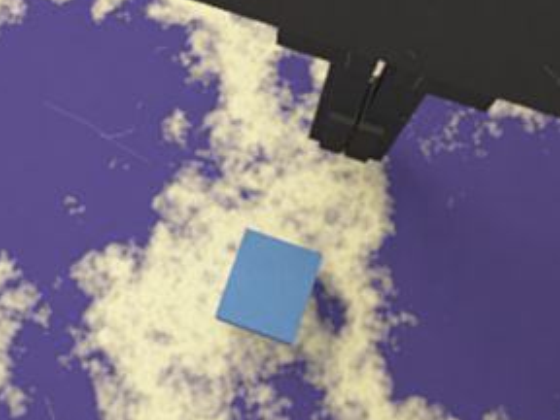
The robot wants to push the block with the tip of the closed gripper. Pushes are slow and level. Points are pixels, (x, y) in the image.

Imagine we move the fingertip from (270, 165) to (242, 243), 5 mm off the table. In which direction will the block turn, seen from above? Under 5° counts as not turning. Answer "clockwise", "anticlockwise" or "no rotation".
anticlockwise
